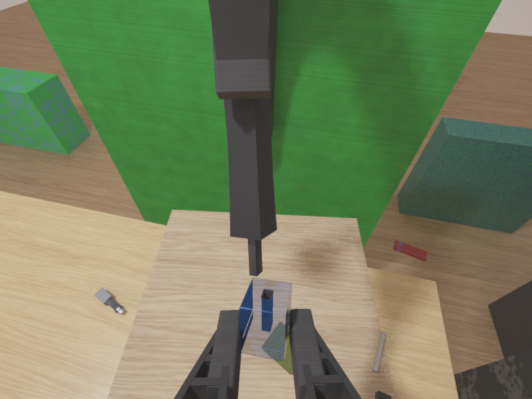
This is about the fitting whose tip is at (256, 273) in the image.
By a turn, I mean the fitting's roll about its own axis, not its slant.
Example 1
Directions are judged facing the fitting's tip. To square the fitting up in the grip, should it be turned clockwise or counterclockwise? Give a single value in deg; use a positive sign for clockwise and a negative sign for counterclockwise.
29

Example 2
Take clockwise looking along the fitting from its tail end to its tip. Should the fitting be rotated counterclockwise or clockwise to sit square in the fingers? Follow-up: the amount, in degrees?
Counterclockwise, 29 degrees
